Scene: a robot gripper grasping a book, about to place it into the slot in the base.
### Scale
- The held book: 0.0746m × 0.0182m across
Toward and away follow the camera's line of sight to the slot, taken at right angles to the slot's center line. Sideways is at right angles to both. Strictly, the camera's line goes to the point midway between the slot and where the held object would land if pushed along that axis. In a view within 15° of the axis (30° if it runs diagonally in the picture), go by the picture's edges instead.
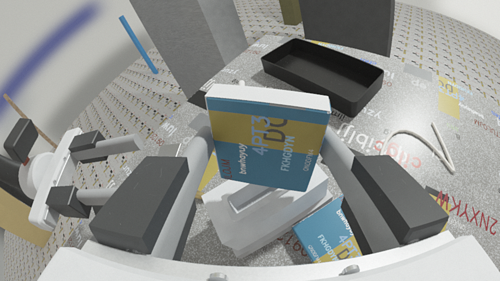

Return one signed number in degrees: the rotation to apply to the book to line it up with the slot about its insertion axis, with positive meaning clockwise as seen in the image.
-39

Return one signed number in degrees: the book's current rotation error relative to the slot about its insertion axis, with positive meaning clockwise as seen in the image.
39

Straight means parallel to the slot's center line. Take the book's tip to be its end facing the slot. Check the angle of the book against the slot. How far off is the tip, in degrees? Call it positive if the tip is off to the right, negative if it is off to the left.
-17°

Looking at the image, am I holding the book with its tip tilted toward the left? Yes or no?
Yes

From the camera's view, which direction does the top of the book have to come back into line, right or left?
Left

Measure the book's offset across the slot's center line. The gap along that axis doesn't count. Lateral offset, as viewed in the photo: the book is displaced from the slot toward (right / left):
Right

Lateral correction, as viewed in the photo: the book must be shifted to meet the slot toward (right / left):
Left

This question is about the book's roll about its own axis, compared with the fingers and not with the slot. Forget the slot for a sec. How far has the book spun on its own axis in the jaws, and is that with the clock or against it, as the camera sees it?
12 degrees with the clock

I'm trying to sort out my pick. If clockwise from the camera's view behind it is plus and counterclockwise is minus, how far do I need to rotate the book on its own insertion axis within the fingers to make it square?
-12°

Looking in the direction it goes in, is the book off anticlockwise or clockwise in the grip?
clockwise

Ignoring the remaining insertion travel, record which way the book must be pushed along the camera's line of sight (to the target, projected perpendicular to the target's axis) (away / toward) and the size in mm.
Away, 2.9 mm

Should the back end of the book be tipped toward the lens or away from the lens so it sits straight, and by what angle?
Toward the lens, 3°

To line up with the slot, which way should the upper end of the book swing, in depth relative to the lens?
Toward the lens

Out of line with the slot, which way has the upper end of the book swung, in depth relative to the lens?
Away from the lens
